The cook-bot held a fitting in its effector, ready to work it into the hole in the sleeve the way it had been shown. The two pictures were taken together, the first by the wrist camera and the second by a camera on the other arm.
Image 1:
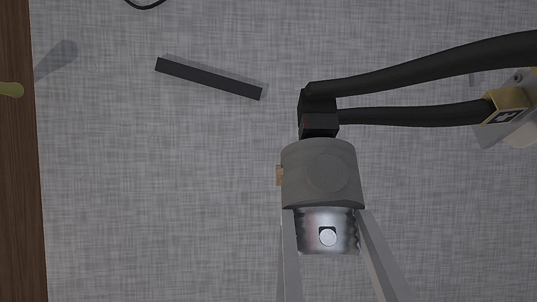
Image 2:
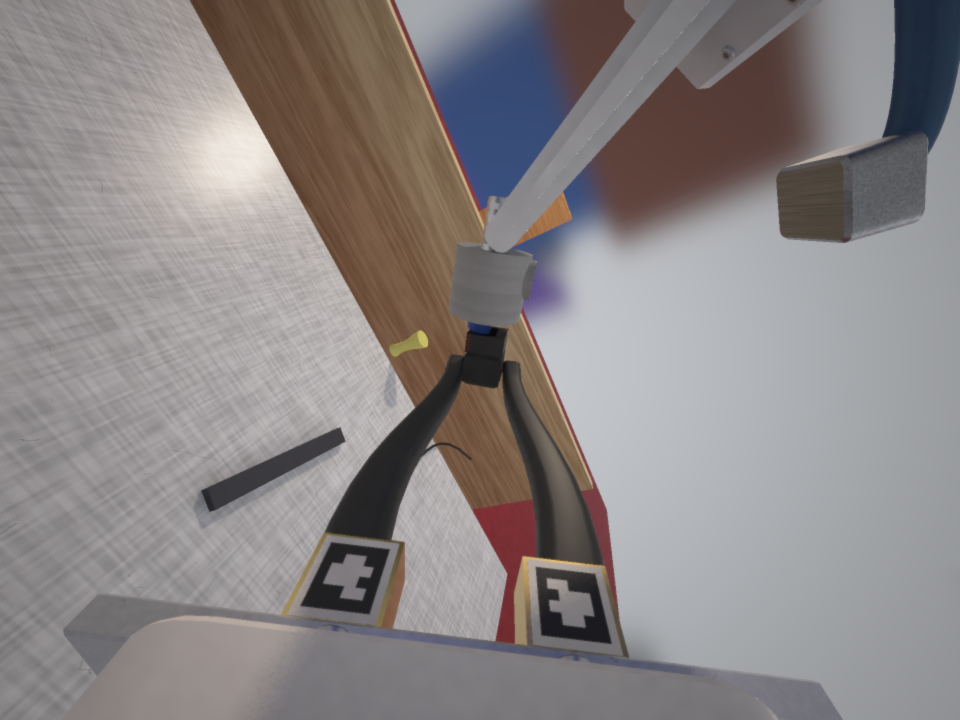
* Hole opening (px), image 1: x=318, y=137
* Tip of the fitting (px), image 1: x=316, y=140
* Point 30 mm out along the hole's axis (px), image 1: x=323, y=199
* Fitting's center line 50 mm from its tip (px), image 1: x=326, y=250
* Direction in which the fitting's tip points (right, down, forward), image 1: [0.00, -0.88, 0.48]
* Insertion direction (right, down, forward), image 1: [0.00, -0.90, 0.43]
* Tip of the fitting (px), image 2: x=481, y=329
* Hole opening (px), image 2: x=488, y=331
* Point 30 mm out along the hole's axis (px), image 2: x=496, y=260
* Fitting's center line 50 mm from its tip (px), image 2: x=502, y=205
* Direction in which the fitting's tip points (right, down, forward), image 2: [-0.15, 0.91, 0.38]
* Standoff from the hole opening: 0.3 mm
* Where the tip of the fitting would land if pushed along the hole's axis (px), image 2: x=481, y=329
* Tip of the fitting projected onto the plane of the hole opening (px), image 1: x=316, y=140

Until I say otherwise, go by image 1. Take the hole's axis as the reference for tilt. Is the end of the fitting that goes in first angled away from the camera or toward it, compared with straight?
away

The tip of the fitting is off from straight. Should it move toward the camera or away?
toward

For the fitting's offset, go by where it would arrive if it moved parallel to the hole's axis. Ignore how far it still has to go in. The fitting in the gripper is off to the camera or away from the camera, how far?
Away from the camera, 2.8 mm.

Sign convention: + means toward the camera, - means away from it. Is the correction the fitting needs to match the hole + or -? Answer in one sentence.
The correction is +.

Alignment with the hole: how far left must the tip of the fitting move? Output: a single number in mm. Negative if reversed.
-1.2

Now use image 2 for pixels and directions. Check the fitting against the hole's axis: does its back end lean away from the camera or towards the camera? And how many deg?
0°

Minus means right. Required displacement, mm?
-2.9 mm
